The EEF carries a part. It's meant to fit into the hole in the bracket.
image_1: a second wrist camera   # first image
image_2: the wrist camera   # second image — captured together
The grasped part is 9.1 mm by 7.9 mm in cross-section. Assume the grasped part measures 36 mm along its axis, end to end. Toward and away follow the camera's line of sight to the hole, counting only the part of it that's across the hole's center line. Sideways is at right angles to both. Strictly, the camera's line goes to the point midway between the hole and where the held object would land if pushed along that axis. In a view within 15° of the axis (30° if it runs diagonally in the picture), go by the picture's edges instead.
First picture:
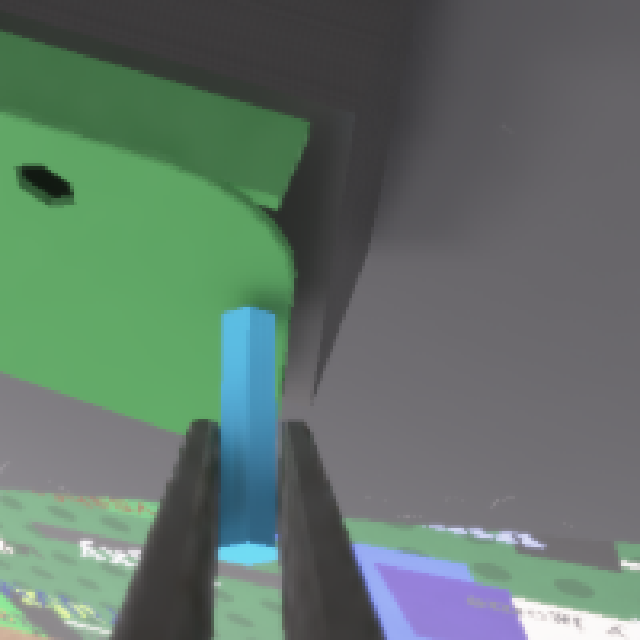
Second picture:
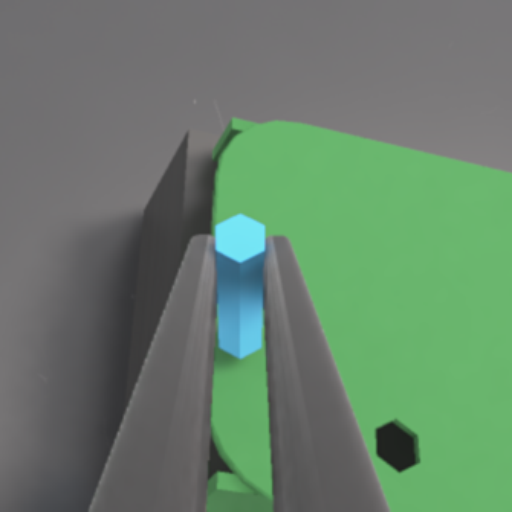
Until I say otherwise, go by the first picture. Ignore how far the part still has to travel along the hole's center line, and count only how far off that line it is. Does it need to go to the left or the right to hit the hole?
left
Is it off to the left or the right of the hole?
right
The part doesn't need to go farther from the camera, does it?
No, it doesn't.
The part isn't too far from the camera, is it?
Yes, it is.
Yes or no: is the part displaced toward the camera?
No
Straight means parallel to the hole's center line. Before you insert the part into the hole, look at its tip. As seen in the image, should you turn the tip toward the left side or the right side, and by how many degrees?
The right side, 19.2 degrees
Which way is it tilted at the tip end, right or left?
left
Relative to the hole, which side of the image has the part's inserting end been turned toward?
Left
